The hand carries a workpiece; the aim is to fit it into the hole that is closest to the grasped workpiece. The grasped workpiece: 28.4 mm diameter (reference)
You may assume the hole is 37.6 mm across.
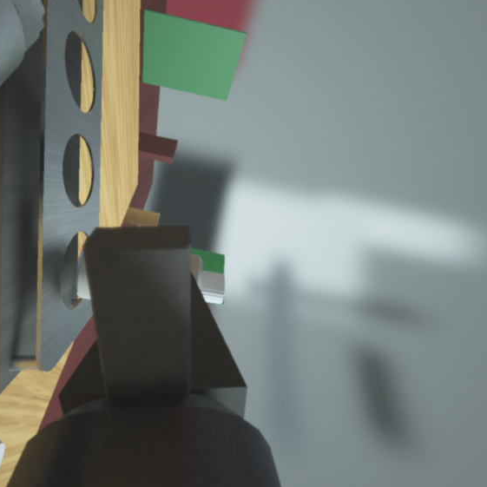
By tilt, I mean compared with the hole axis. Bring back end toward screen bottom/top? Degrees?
Toward screen top, 8°
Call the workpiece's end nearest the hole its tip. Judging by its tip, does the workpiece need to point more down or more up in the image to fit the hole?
down
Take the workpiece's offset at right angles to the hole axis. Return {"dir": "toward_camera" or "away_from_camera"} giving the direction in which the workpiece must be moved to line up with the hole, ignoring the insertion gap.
{"dir": "away_from_camera"}
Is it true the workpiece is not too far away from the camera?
Yes
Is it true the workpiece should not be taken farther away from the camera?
No
